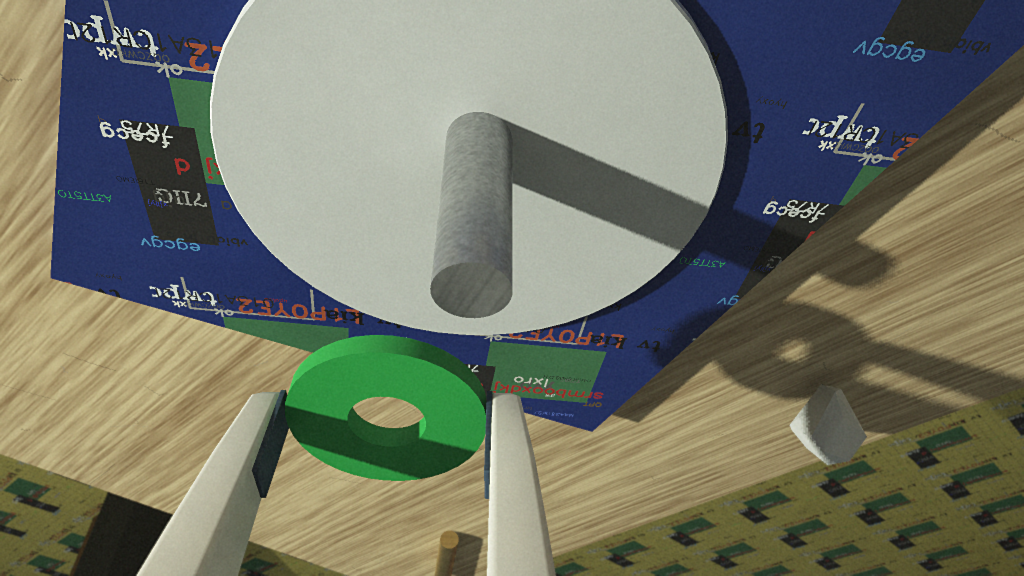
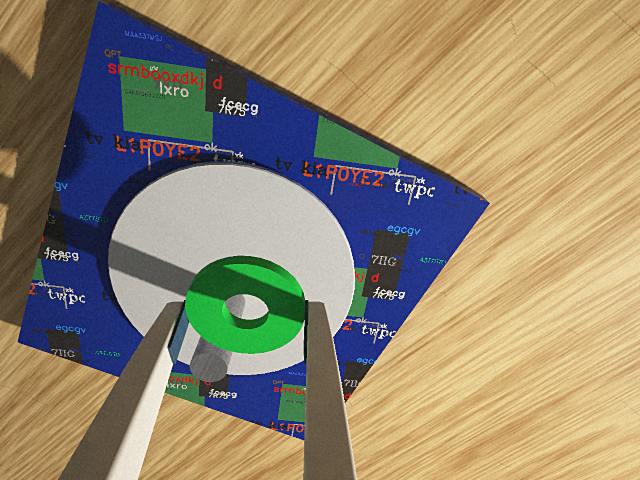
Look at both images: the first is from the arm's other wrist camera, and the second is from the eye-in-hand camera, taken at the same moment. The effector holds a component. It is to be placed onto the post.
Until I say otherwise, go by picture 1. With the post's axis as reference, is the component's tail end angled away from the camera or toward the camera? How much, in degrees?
toward, 7°
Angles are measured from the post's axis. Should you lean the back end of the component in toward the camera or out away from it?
away
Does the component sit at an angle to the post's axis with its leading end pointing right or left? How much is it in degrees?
right, 1°
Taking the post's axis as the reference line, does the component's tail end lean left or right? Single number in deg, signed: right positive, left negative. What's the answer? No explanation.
-1
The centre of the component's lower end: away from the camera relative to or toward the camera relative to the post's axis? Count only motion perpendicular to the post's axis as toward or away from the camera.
away
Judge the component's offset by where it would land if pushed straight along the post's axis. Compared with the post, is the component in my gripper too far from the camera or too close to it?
It's too far from the camera.
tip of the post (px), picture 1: (471, 291)
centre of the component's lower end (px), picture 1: (389, 403)
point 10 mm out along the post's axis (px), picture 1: (469, 333)
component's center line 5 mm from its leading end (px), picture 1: (386, 422)
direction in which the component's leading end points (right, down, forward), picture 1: [0.00, -0.65, 0.76]
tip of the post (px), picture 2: (208, 367)
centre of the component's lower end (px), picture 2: (247, 302)
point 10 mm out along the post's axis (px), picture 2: (202, 386)
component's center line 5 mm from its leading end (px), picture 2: (245, 312)
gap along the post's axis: 3 mm
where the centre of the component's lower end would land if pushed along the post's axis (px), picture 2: (248, 298)
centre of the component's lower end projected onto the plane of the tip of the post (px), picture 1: (391, 394)
